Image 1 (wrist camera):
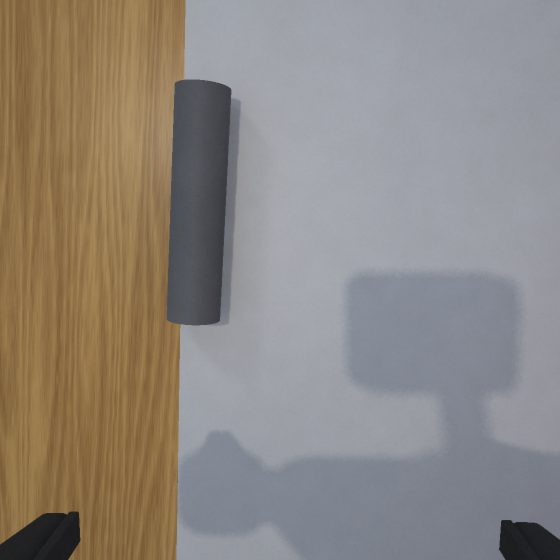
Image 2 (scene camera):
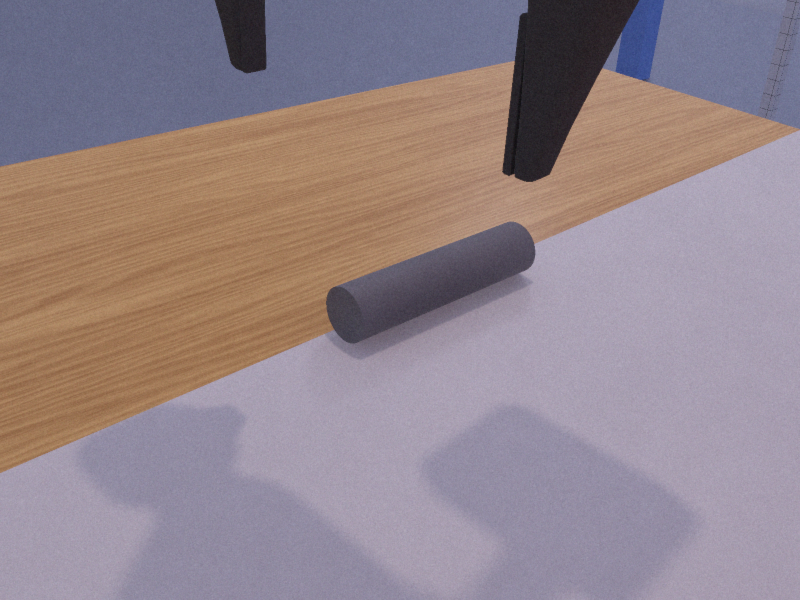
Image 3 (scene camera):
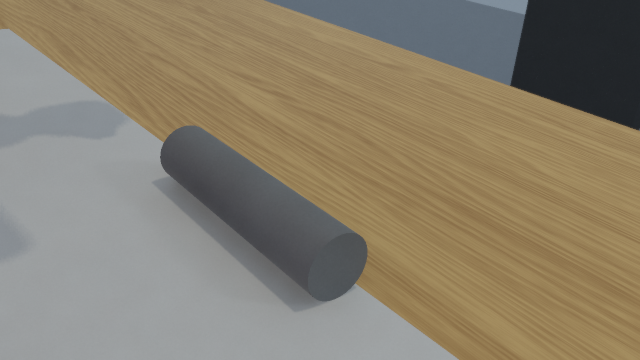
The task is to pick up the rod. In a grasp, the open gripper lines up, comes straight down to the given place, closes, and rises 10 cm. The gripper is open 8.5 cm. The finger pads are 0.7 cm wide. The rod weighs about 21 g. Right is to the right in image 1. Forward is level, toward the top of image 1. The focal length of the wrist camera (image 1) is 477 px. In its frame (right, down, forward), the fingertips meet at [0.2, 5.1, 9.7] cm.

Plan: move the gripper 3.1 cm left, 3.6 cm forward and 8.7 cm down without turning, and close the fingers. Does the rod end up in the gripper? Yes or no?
Yes
